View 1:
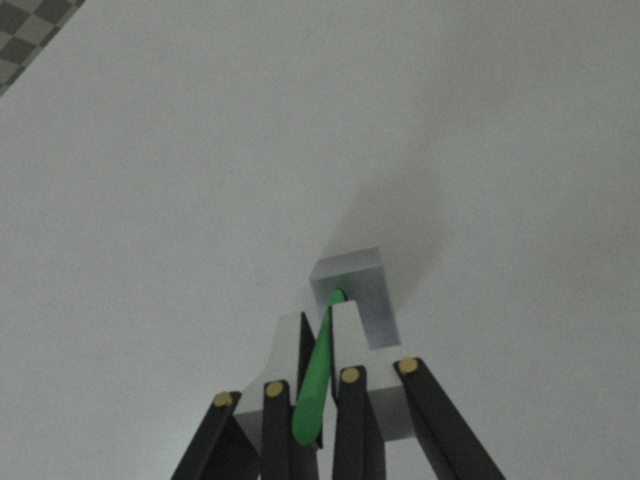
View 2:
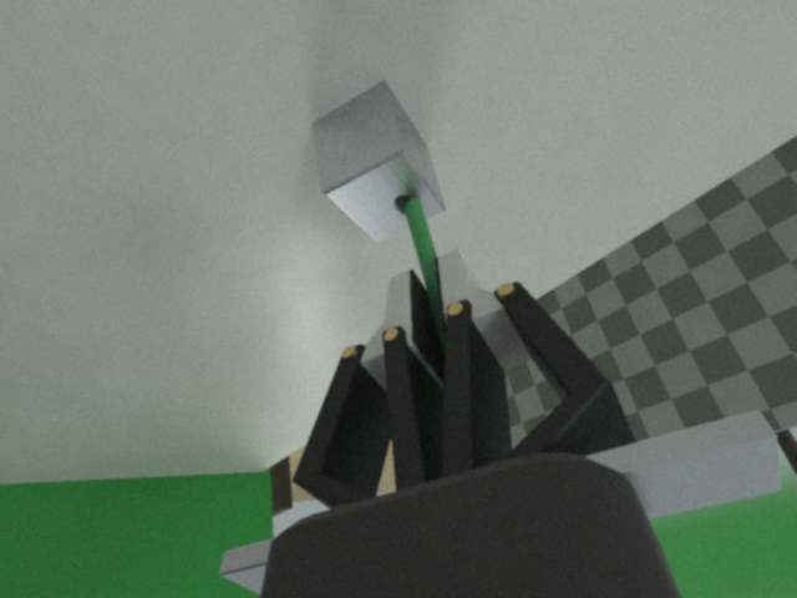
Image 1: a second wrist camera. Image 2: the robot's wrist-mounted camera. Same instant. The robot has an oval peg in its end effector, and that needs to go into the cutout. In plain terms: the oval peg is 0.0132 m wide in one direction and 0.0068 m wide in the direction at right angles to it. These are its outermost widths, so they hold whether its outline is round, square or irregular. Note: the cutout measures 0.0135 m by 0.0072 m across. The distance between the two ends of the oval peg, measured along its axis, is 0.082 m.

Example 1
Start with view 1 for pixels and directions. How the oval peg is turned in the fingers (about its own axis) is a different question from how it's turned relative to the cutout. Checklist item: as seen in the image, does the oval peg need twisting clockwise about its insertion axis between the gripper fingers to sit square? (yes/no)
No

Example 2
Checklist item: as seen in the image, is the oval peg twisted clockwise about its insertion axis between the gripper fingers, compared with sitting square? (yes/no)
Yes

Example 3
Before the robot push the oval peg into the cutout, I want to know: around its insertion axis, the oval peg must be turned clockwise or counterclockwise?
Counterclockwise

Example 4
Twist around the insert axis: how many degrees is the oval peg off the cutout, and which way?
24°, clockwise

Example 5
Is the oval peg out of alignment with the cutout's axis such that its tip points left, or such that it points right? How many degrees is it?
right, 1 deg

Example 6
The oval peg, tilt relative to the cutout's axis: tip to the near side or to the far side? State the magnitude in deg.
0 deg
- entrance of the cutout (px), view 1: [340, 302]
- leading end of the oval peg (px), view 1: [335, 303]
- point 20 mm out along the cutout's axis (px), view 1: [338, 319]
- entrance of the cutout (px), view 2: [406, 206]
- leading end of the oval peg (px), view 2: [413, 209]
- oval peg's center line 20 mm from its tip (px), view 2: [425, 250]
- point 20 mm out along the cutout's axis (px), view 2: [417, 246]
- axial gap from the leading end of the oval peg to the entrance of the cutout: 2.4 mm
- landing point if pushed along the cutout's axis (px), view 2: [412, 205]
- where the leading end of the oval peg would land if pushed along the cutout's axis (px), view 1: [336, 301]
